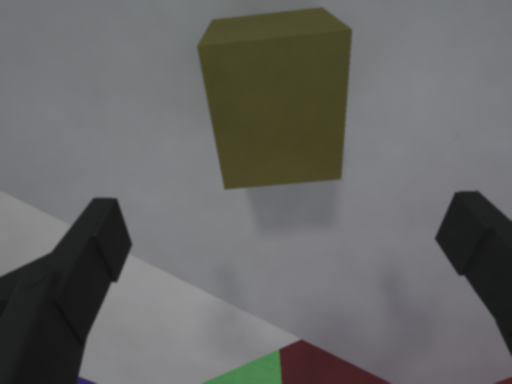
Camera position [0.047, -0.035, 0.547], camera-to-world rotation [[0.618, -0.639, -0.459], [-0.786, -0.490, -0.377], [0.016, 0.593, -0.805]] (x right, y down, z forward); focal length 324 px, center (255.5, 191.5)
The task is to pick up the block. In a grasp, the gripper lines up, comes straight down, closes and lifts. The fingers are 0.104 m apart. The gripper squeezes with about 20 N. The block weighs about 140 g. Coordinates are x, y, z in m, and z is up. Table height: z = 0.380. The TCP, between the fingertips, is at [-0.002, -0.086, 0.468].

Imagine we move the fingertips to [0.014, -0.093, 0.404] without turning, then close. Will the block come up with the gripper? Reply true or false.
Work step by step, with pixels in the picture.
Open fingertips: [196, 118] and [417, 114]
Their height above the table: 0.024 m
Way in: clear.
The fingers overlap it by 0.029 m from their tips.
Width at the pads: 0.052 m
Once gripped, the pads press on it about 5° from head-on.
Weight: about 140 g
Center of mass: [274, 96], 0.011 m horizontally from the middle of where it's gripped
The pads can hold that.
Answer: true
